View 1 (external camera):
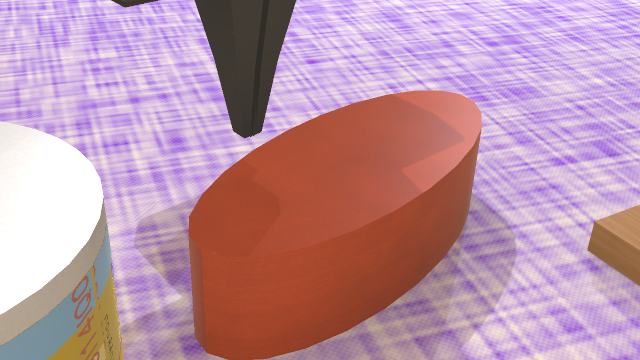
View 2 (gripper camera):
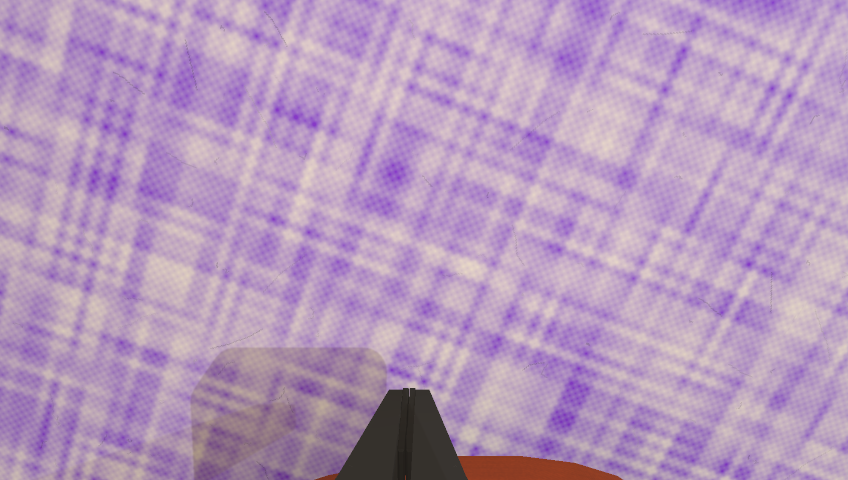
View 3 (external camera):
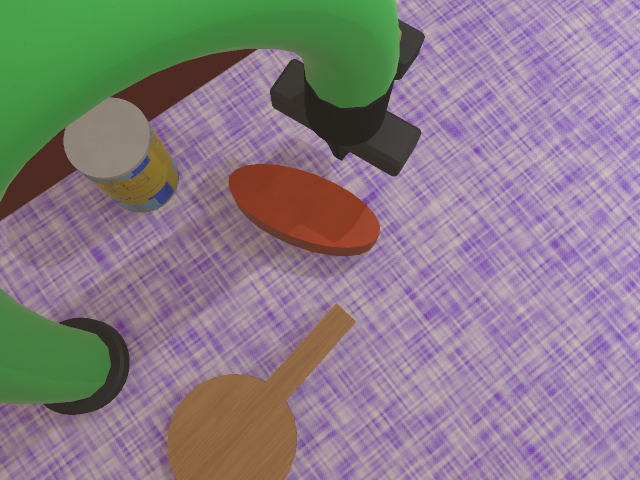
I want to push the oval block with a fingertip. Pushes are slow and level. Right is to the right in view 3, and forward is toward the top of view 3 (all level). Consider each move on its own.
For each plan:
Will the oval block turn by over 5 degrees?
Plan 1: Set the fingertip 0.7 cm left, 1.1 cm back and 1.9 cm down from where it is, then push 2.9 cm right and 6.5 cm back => Yes.
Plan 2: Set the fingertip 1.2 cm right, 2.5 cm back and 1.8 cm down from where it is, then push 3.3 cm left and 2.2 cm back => No.
